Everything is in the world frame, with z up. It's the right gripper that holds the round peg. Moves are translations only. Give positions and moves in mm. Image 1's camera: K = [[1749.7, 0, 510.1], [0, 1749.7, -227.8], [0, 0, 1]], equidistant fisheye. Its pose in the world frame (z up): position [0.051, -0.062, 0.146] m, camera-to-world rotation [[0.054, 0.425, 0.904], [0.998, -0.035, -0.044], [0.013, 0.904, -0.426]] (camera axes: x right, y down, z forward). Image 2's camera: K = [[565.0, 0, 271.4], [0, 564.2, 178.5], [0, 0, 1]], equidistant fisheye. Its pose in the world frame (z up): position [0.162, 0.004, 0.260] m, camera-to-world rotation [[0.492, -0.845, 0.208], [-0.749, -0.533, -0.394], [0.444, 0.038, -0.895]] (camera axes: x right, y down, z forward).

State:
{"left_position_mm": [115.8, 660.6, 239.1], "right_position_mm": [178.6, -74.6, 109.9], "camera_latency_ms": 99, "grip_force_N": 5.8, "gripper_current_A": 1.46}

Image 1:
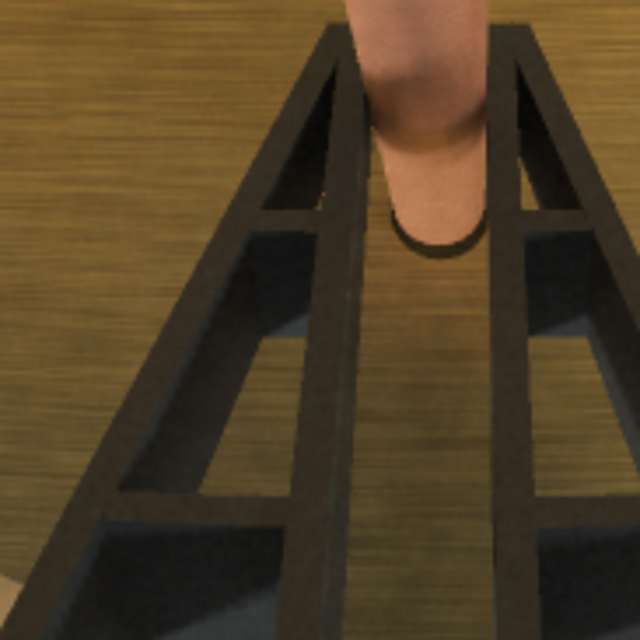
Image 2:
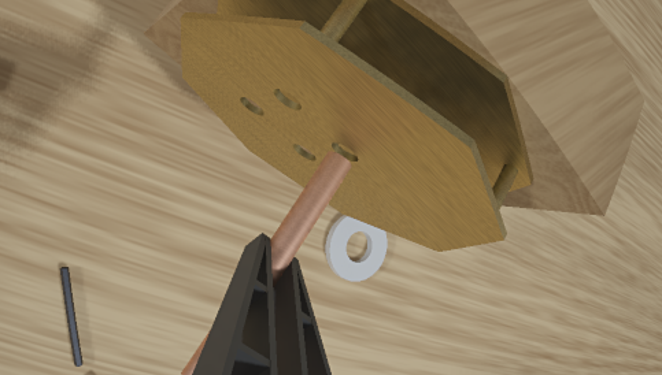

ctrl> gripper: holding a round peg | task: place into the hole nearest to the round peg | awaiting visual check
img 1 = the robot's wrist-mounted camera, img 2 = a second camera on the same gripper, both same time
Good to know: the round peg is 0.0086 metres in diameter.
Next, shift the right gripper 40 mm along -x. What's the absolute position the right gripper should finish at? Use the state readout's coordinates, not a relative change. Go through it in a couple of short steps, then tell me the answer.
Now at [178.6, -74.6, 109.9]
Move by [-40.0, 0.0, 0.0]
x: 178.6 - 40.0 = 138.6
y: -74.6 + 0.0 = -74.6
z: 109.9 + 0.0 = 109.9
So: [138.6, -74.6, 109.9]
